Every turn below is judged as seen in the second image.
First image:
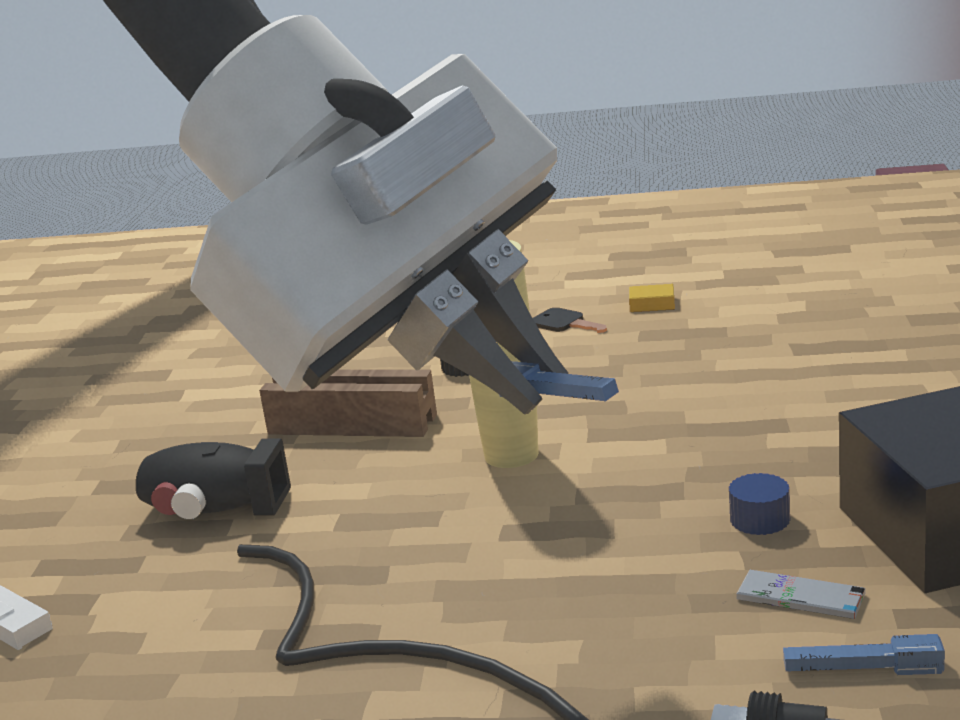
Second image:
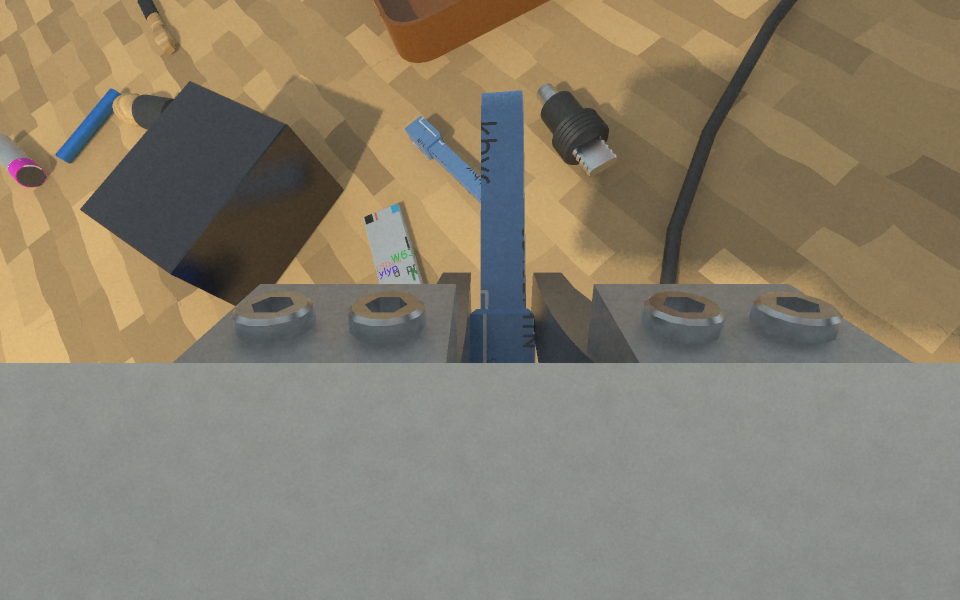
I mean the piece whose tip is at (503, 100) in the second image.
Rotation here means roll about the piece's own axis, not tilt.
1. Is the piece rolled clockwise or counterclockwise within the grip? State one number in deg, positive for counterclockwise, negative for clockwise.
7

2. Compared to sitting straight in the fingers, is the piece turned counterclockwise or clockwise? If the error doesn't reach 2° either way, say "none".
Counterclockwise
